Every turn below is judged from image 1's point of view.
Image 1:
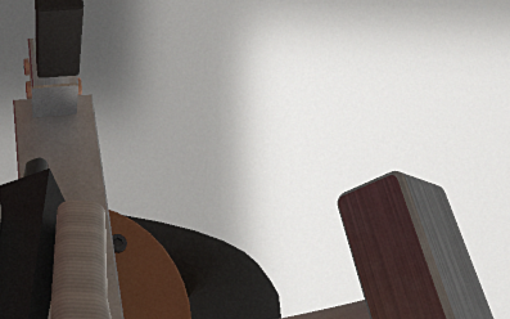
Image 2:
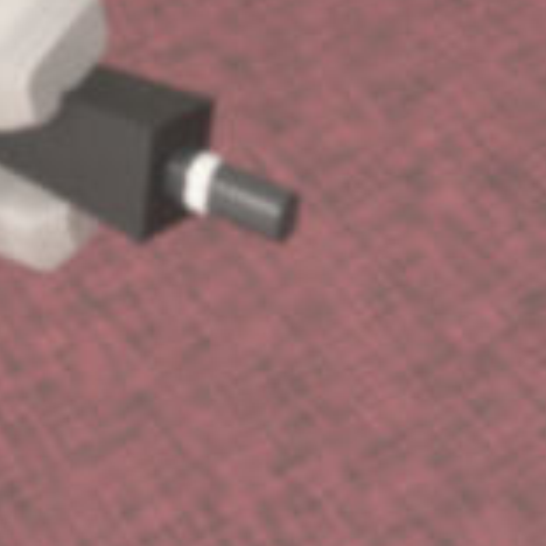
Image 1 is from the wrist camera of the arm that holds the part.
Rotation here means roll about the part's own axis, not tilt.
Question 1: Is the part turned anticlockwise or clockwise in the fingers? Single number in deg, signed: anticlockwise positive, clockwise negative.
24.4
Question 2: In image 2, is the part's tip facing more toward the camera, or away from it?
toward
